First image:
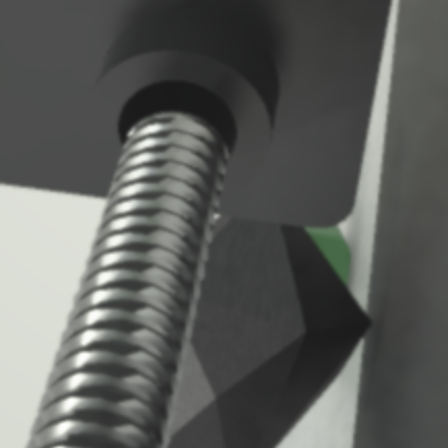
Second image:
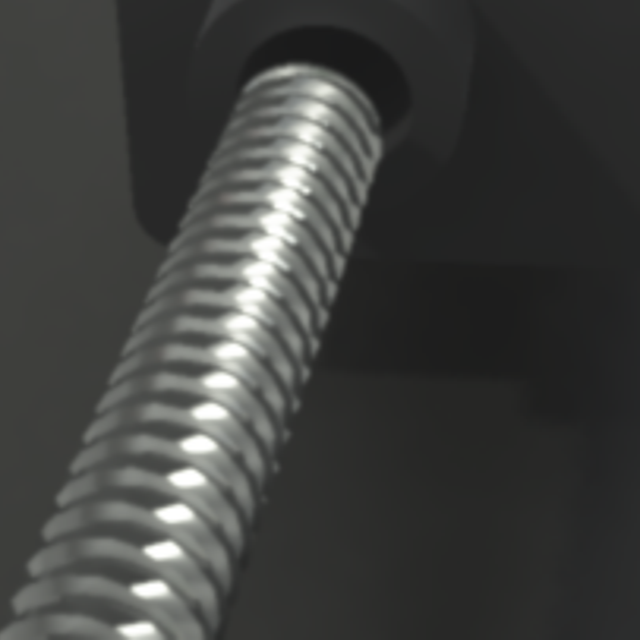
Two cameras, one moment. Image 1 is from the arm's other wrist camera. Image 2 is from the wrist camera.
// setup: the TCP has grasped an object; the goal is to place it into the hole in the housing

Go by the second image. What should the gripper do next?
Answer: Swing the object's back end 4° right, pivoting on its tip. Then guide it straight in.
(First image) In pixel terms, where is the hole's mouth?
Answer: [177, 131]
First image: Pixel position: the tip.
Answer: [177, 149]
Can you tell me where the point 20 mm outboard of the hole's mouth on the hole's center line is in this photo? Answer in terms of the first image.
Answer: [121, 323]
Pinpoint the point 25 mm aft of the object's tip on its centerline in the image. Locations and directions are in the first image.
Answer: [100, 437]
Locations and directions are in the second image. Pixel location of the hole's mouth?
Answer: [324, 101]
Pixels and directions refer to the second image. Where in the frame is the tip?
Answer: [309, 125]
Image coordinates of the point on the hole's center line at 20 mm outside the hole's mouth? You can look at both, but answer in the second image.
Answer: [242, 393]
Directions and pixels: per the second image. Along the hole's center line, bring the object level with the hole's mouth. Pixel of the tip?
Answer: [314, 106]
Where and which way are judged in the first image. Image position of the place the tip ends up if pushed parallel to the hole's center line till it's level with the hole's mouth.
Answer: [180, 137]
